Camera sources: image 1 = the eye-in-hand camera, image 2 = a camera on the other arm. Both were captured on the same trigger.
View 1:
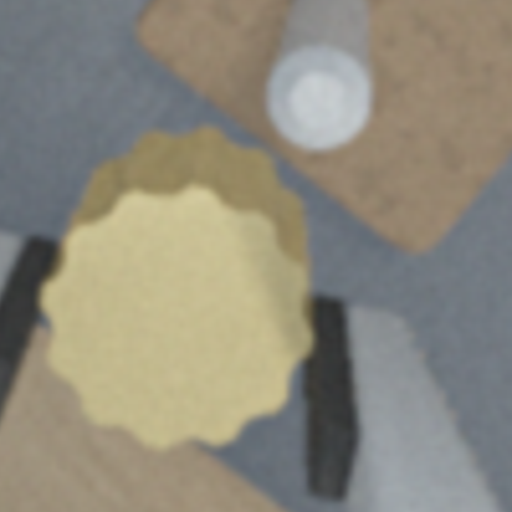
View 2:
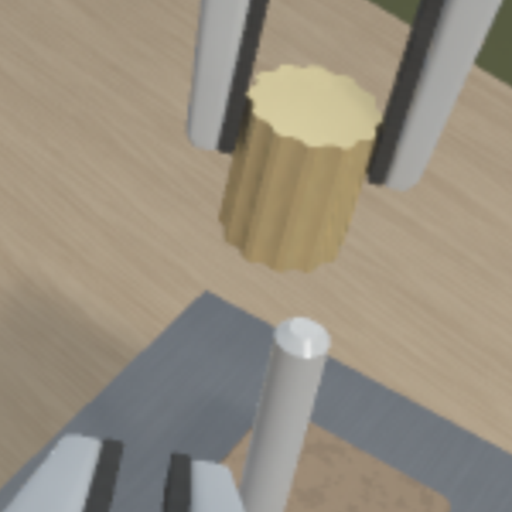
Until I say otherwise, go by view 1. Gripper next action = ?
Tilt the gripped dial's tail end 2° to the left, pivoting on its leading end. Move the gripped dial 8.9 mm to the right and 6.5 mm toward the top of the picture. Then guide it straight on.
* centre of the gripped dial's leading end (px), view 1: (189, 242)
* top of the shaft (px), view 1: (318, 101)
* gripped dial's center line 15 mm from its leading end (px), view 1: (181, 295)
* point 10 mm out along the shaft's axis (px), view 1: (315, 121)
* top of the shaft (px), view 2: (304, 328)
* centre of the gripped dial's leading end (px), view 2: (281, 229)
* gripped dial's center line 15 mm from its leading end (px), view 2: (305, 143)
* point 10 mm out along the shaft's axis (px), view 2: (316, 281)
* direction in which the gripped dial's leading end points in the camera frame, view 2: [-0.17, 0.68, 0.72]
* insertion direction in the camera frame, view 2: [-0.13, 0.69, 0.72]
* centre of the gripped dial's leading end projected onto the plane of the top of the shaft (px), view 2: (253, 357)
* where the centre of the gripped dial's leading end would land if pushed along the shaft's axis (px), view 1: (213, 175)
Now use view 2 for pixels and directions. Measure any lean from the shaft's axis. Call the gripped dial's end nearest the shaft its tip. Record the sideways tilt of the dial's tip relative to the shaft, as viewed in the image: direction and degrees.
Left, 2°
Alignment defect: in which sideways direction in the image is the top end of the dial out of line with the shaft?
Right
